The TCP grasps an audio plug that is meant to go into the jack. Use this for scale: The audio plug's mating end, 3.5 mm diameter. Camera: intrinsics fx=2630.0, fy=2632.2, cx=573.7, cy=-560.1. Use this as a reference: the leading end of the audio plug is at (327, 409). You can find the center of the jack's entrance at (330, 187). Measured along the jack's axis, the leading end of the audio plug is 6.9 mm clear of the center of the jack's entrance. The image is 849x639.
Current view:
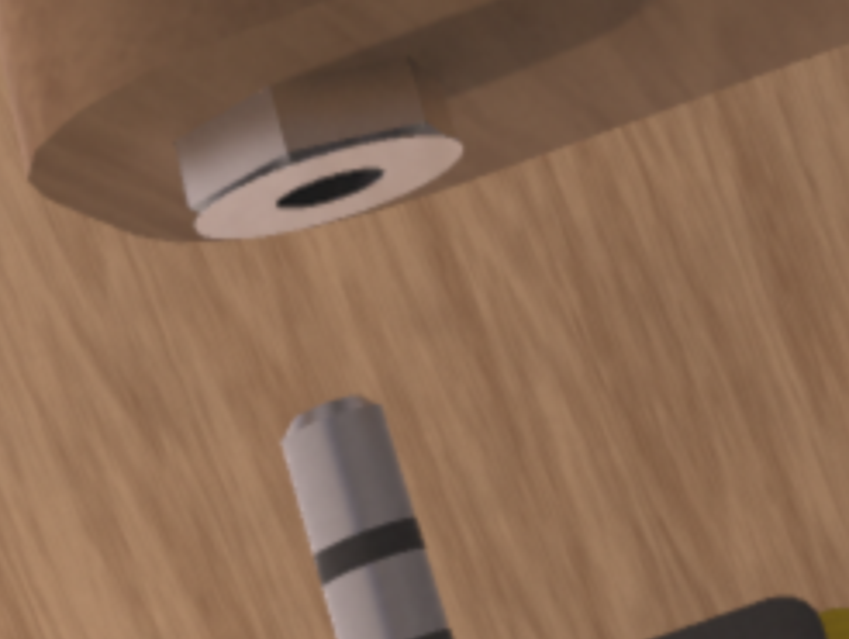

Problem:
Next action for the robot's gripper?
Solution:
Tilt the audio plug's tail end 2° left, pivoting on its tip. Shift the audio plug 2 mm right. Then guide it straight in.
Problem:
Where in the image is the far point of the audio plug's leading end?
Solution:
(329, 415)
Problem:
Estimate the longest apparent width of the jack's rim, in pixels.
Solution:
114
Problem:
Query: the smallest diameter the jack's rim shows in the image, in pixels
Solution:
26
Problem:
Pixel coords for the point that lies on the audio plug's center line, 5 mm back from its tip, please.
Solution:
(373, 562)
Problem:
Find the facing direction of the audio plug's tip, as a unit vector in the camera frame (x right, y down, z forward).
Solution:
[-0.33, -0.83, 0.45]
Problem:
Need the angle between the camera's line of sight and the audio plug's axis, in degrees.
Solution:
80
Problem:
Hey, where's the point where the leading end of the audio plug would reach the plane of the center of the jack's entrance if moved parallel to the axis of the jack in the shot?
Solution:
(276, 206)
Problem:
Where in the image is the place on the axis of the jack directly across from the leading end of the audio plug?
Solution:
(383, 389)
